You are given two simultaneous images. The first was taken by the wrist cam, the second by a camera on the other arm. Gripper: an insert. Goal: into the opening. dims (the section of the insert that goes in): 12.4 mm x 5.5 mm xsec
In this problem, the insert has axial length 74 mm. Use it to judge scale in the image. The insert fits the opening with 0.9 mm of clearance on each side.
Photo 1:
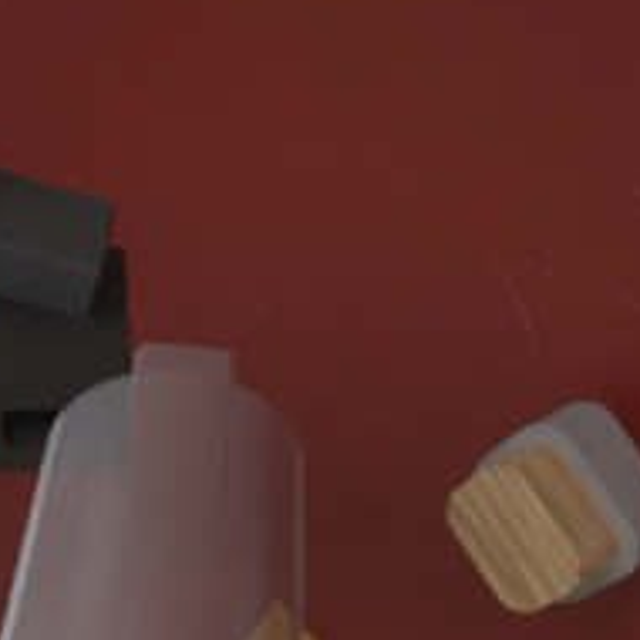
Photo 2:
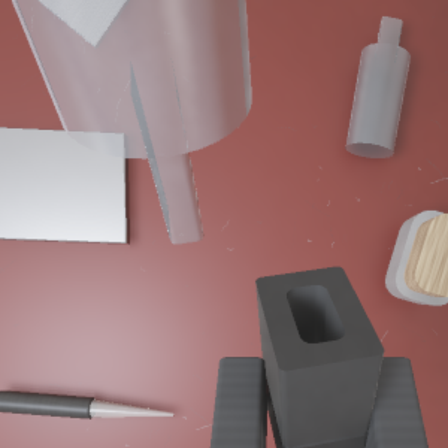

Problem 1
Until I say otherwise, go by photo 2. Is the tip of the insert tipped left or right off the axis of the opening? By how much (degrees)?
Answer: 0 degrees
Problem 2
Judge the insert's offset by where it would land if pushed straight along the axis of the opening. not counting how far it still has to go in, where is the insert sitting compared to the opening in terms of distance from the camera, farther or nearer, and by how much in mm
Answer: farther, 16 mm
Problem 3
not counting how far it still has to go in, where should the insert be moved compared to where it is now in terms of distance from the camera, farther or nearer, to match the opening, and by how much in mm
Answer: nearer, 16 mm
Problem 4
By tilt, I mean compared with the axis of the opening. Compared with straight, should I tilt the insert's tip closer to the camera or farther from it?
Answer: Closer to the camera.
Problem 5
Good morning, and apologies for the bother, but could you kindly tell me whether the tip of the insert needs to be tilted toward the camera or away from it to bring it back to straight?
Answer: Toward
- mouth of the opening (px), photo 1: (49, 430)
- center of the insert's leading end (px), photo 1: (185, 364)
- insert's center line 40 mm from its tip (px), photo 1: (157, 597)
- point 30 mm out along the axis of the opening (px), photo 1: (44, 581)
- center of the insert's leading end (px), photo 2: (185, 220)
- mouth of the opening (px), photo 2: (314, 312)
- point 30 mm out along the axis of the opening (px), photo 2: (320, 112)
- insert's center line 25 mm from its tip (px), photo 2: (147, 51)
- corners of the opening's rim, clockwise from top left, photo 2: (284, 289), (324, 283), (348, 338), (302, 345)
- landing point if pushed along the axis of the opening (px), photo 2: (194, 267)
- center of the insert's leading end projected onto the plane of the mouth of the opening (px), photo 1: (181, 320)
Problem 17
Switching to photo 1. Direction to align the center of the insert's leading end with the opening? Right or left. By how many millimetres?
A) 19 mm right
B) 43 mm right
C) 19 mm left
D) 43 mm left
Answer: C
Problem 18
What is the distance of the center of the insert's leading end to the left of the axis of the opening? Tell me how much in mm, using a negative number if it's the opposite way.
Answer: -19
